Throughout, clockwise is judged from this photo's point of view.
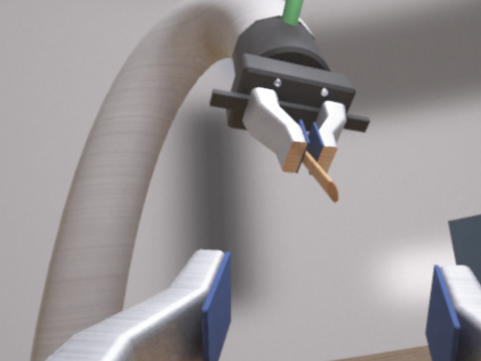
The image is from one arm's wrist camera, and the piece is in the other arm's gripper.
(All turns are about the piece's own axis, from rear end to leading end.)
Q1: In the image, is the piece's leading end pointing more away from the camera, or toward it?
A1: toward
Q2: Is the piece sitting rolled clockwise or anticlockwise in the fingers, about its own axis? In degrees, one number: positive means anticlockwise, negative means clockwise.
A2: 30
